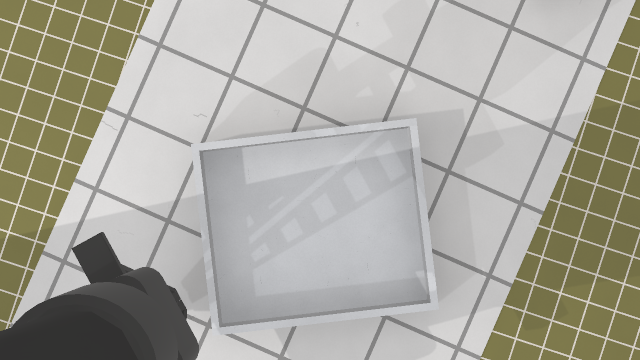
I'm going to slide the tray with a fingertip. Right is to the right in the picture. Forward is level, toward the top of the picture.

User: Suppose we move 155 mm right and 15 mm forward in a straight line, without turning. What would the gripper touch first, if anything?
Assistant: The tray
